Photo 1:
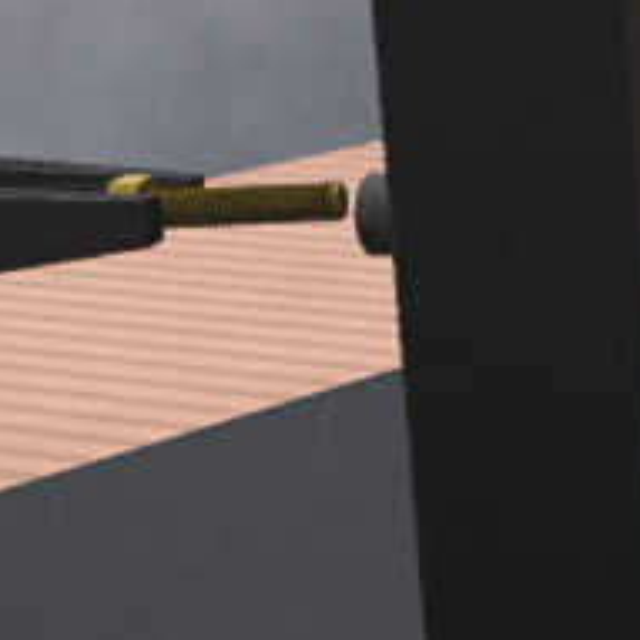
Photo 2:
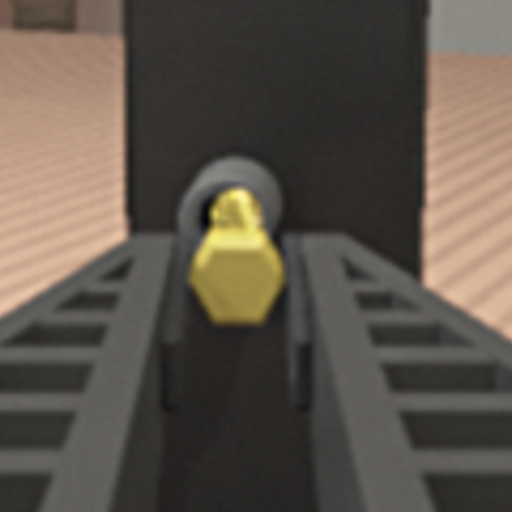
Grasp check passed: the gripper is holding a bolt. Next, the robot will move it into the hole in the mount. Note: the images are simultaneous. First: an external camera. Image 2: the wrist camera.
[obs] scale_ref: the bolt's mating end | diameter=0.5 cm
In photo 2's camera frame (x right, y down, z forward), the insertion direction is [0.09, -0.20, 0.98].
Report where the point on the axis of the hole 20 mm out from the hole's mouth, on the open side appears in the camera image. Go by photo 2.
(205, 267)

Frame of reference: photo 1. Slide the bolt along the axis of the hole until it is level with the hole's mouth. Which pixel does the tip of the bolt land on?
(364, 200)

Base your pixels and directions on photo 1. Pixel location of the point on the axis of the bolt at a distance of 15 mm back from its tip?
(223, 206)

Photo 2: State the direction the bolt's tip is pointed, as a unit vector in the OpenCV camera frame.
[0.00, -0.22, 0.98]

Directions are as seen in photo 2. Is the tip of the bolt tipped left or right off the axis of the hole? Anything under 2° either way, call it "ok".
Left

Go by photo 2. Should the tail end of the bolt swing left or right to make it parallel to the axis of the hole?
Left

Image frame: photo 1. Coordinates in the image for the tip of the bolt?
(342, 201)

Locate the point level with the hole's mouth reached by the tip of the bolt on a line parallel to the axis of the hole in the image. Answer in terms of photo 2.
(239, 206)

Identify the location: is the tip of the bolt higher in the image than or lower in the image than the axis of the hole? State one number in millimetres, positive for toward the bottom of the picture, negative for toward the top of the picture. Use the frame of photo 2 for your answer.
-1.9

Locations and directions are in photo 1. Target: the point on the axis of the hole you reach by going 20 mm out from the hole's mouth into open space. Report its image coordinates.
(217, 215)

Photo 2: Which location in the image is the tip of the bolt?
(237, 212)

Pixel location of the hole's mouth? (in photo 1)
(370, 214)

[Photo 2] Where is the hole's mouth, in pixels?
(226, 224)

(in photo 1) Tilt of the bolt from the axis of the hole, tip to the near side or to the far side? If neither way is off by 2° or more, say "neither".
Far side

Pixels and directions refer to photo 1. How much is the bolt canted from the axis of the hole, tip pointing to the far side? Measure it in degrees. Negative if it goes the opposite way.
+5
